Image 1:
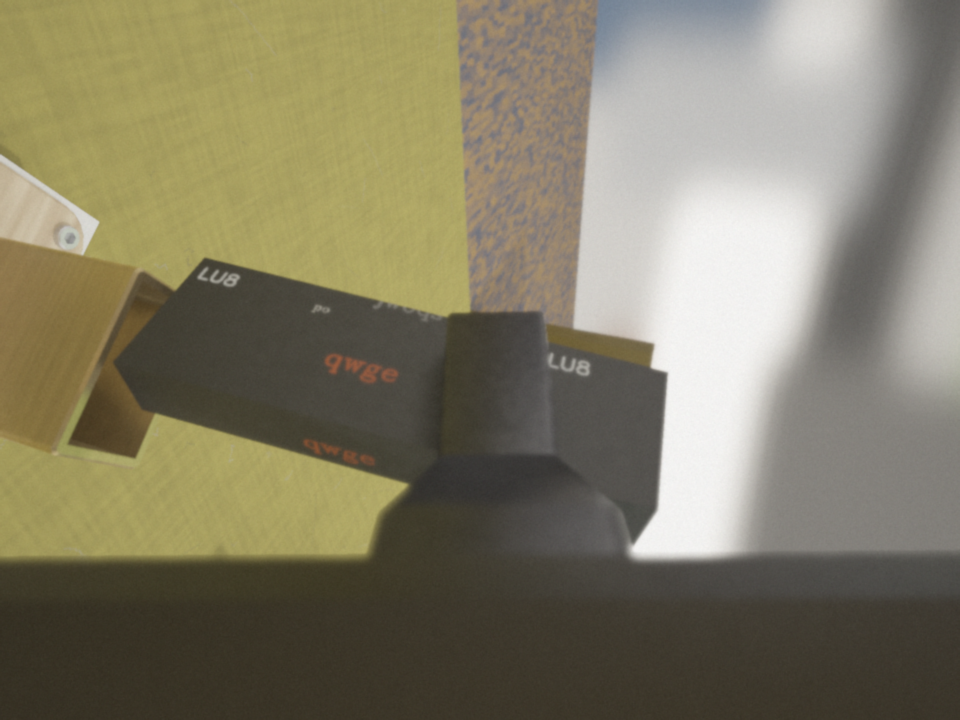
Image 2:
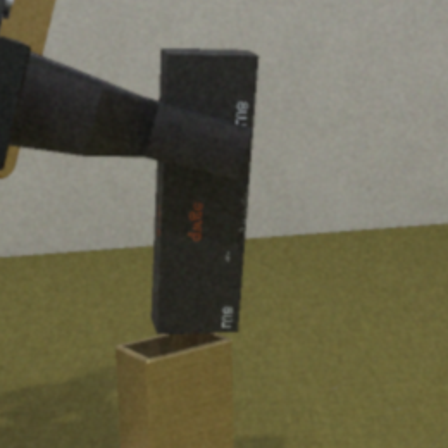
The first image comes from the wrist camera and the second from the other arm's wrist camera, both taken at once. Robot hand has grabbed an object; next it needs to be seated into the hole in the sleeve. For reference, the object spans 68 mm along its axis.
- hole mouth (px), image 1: [139, 372]
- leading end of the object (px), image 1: [173, 331]
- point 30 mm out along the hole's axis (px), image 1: [330, 424]
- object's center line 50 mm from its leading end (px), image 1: [519, 421]
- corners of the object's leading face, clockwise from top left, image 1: [204, 257], [221, 306], [141, 409], [112, 362]
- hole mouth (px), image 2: [173, 342]
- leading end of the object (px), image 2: [194, 325]
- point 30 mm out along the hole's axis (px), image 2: [169, 224]
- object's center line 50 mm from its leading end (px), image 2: [204, 128]
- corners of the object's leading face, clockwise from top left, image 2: [150, 318], [229, 316], [238, 332], [156, 334]
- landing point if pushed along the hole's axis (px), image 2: [194, 336]
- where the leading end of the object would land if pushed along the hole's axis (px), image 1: [156, 326]
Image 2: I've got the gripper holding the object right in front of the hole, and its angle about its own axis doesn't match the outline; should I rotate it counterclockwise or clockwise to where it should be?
Rotate it 25° counterclockwise.
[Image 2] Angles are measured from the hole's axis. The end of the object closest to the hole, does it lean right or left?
It leans left.
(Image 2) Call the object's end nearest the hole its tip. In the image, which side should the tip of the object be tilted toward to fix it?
Right
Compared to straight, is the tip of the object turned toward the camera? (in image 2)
No
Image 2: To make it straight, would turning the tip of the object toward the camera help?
Yes
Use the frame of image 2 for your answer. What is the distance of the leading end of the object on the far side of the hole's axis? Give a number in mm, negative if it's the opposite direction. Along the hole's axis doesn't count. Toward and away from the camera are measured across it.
4
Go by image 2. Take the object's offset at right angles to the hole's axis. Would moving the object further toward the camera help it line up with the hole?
Yes
